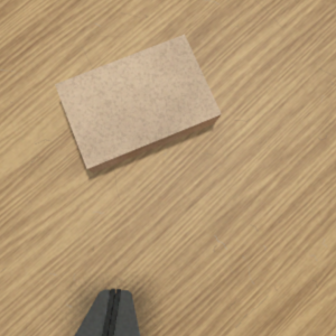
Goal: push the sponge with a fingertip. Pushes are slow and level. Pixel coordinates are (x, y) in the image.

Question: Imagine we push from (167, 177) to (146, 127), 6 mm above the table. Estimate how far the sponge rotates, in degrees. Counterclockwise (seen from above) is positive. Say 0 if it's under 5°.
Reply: 0
